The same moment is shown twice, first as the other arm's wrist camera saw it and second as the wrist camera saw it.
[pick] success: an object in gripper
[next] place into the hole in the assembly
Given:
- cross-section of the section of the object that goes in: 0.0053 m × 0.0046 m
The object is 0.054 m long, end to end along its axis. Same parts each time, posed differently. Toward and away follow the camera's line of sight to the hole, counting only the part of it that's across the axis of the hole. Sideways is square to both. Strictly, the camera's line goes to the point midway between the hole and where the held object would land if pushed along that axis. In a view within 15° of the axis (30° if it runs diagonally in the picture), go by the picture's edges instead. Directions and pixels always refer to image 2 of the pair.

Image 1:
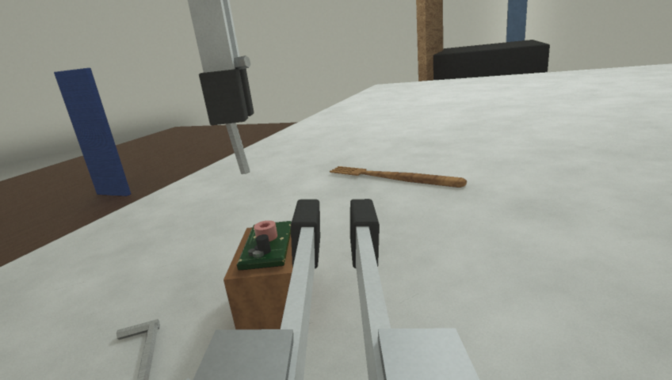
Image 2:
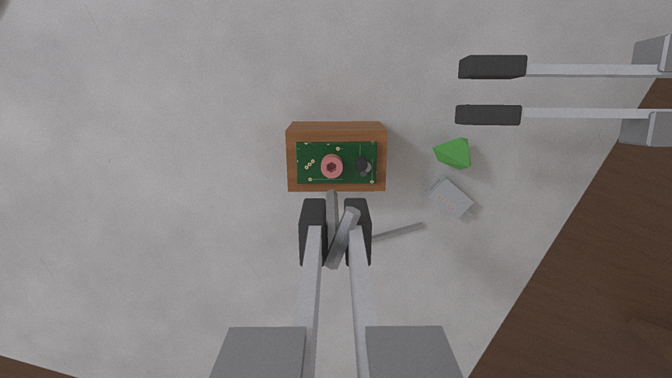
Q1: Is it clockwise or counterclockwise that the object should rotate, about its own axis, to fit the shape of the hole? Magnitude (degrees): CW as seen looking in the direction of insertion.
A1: Counterclockwise, 20°
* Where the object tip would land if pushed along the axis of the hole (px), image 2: (331, 175)

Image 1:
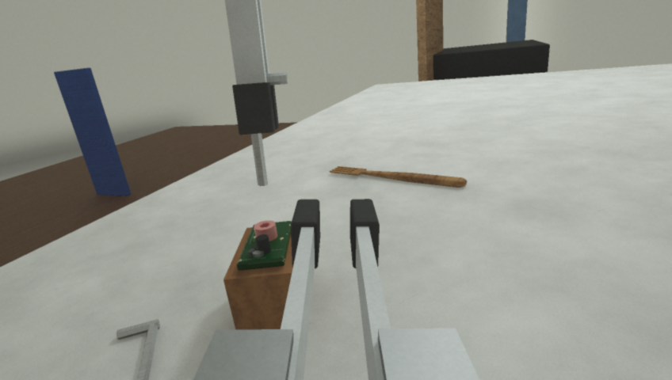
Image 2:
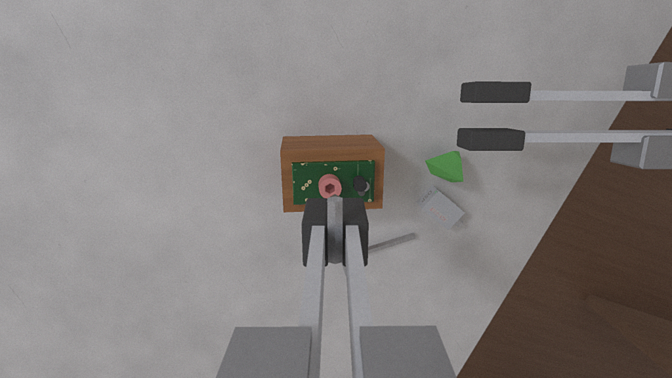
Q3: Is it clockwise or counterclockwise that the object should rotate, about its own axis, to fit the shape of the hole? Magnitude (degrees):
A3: 0°
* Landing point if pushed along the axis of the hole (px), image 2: (330, 183)

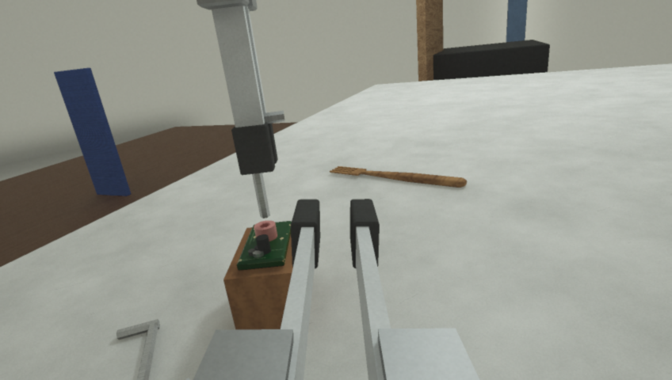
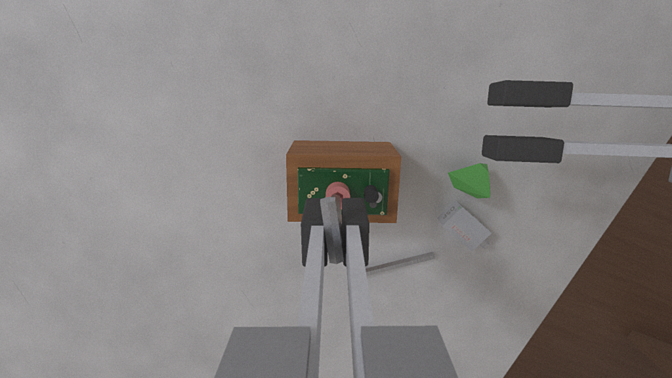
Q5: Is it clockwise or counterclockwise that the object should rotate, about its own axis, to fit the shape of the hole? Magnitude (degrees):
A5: Clockwise, 9°
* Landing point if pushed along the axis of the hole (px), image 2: (335, 196)

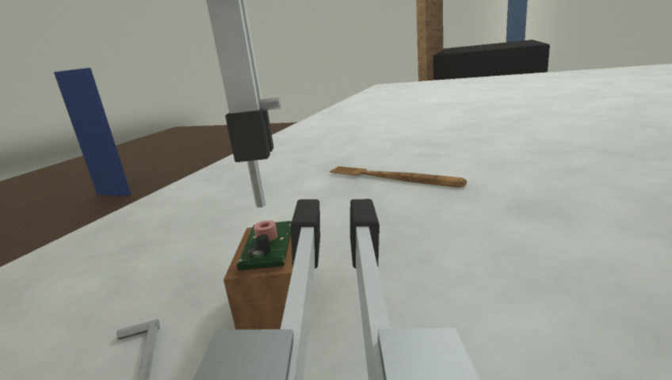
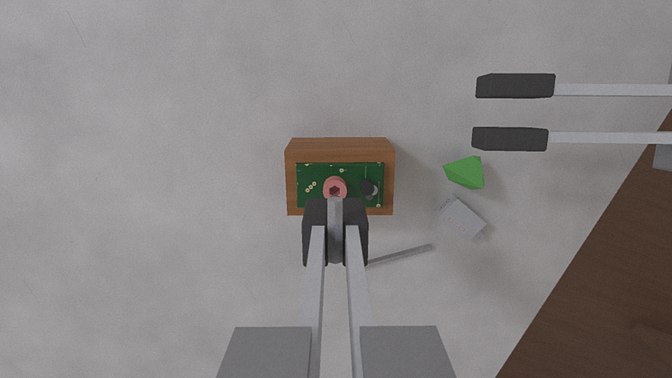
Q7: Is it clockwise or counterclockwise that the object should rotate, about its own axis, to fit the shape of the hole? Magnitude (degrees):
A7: 0°
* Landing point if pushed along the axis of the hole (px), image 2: (334, 191)

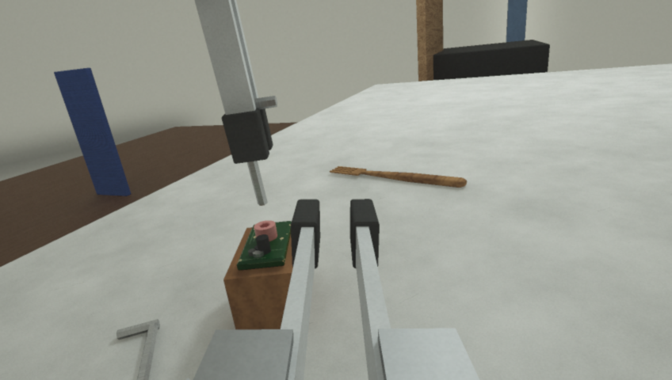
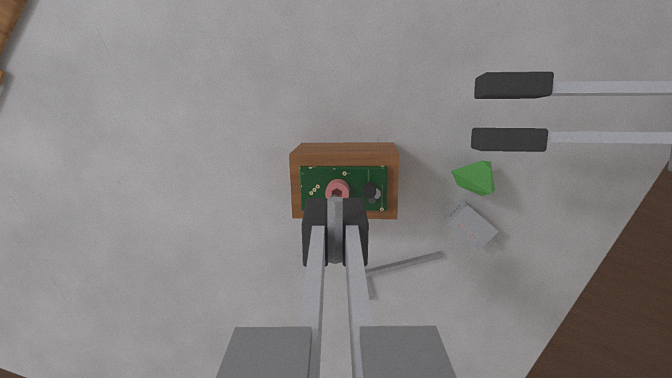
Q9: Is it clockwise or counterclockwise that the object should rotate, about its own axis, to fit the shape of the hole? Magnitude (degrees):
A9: Counterclockwise, 1°
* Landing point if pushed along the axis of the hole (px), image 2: (336, 191)

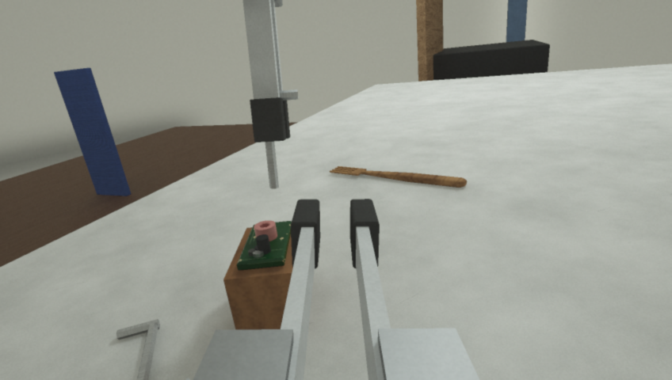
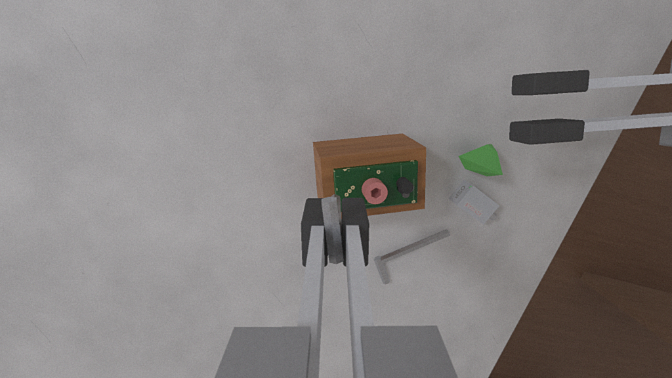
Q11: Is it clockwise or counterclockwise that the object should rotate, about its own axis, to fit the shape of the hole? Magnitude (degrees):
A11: Clockwise, 3°
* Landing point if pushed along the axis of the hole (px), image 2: (331, 190)
